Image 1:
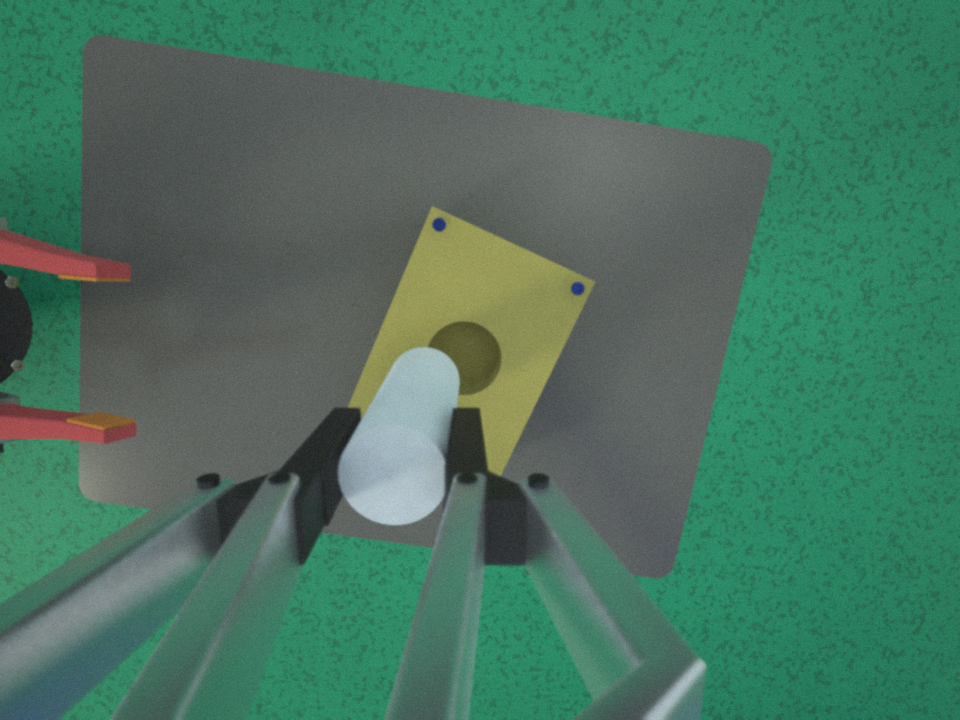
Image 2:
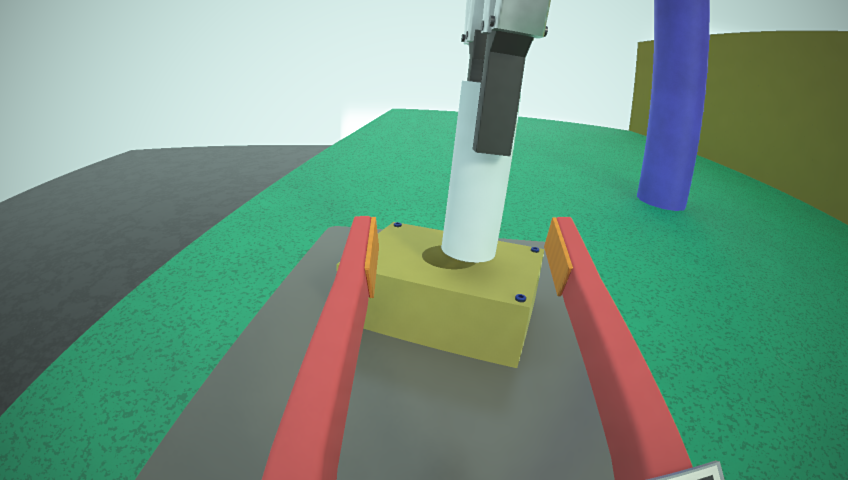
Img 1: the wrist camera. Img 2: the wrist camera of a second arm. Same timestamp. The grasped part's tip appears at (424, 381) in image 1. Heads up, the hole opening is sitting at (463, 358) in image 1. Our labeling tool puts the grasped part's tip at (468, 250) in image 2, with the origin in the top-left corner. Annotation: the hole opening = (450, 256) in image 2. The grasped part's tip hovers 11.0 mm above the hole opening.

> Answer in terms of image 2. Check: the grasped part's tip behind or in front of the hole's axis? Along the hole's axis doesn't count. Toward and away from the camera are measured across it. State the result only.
in front
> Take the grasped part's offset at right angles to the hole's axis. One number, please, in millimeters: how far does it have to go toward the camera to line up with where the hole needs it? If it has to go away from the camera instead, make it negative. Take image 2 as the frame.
-14.1 mm
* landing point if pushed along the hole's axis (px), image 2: (466, 269)
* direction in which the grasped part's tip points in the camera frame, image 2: [-0.10, 0.92, 0.38]
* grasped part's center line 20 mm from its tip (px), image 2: (474, 213)
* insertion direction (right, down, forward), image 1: [0.00, -0.20, 0.98]
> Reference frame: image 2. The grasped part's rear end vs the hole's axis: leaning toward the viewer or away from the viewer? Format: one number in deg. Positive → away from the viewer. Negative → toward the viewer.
1
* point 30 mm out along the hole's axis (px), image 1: (461, 374)
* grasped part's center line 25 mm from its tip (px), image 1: (417, 401)
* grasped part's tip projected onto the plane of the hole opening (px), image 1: (427, 375)
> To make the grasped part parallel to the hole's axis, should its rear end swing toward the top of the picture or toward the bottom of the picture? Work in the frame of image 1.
up
